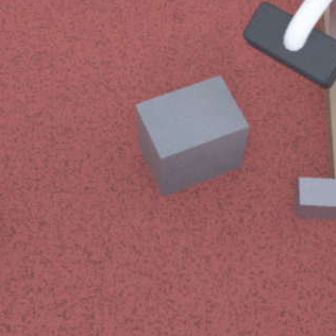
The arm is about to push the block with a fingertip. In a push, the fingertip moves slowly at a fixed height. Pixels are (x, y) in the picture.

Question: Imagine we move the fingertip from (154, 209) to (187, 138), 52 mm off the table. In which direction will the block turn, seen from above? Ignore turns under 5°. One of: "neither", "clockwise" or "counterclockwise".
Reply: clockwise
